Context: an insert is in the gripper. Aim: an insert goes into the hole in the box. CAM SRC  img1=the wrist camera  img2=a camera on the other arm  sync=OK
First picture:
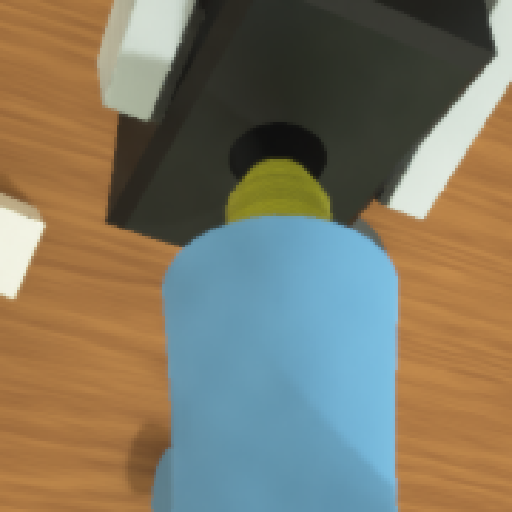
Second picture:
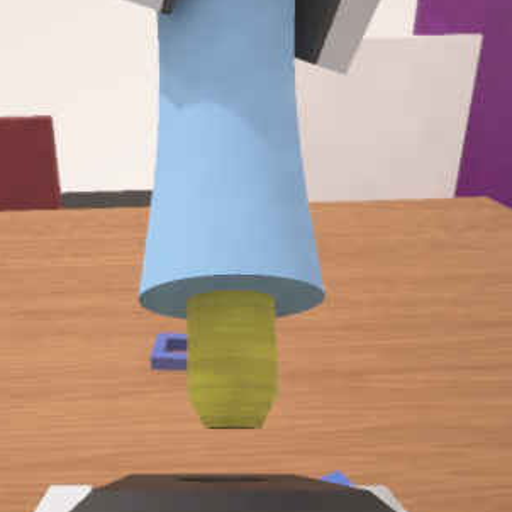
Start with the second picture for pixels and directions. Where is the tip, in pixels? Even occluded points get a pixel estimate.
(232,427)
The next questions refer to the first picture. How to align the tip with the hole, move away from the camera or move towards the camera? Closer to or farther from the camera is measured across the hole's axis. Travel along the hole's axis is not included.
away
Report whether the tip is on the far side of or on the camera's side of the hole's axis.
camera's side
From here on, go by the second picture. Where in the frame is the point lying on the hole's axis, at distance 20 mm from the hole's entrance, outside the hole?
(219,336)
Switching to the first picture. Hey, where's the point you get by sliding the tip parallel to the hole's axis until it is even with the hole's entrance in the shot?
(276,143)
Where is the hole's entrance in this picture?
(277,159)
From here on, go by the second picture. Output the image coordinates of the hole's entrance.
(221,479)
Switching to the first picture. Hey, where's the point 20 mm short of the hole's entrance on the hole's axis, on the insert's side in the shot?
(280,280)
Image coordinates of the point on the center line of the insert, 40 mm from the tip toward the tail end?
(283,474)
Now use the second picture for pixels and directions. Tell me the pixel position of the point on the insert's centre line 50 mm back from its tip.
(226,101)
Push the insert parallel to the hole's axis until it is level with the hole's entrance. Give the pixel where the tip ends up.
(233,480)
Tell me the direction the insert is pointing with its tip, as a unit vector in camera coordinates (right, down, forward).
[0.00, 0.97, -0.23]
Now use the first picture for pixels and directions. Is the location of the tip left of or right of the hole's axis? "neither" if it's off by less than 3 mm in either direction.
neither
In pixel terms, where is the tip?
(277,182)
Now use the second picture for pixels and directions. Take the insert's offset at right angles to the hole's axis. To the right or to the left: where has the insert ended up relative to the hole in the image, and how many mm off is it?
To the right, 1.6 mm
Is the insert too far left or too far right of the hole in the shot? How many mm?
Right, 1.6 mm
